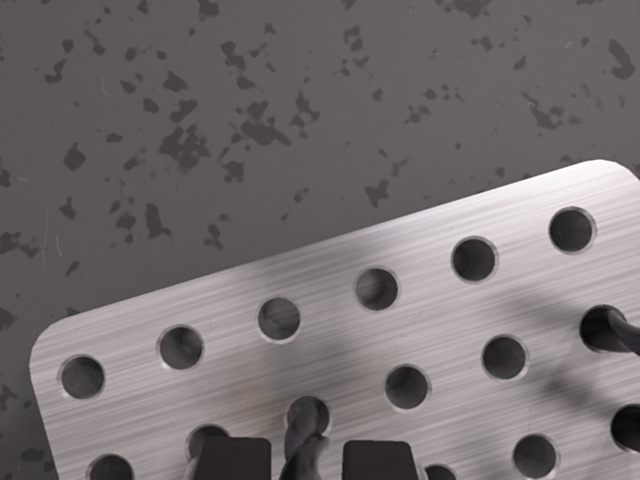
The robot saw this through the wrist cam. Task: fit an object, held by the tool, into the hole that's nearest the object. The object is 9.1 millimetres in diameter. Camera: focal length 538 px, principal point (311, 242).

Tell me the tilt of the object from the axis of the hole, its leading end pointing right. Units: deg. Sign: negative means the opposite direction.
+0.1
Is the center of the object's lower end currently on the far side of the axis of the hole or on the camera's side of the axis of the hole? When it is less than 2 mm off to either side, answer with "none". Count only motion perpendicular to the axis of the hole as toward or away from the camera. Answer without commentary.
none
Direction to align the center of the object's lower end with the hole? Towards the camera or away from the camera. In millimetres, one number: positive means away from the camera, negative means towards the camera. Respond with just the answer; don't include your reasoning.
-0.2
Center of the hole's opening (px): (308, 418)
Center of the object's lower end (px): (308, 424)
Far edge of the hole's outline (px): (307, 440)
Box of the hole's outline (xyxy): [286, 396, 329, 440]
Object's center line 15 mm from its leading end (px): (307, 448)
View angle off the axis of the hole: 16.4 degrees
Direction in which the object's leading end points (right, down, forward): [0.00, 0.03, 1.00]
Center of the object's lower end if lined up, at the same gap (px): (308, 423)
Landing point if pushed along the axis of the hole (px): (308, 419)
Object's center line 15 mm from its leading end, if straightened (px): (307, 448)
